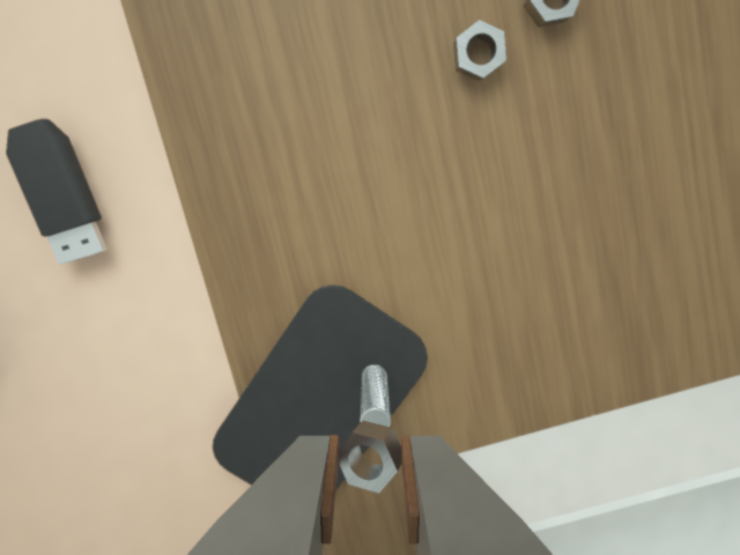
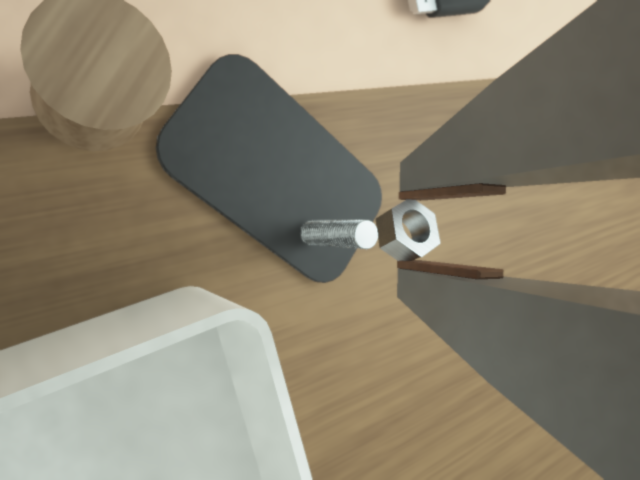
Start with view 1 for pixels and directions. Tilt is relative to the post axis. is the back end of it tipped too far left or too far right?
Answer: left
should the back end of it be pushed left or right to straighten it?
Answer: right
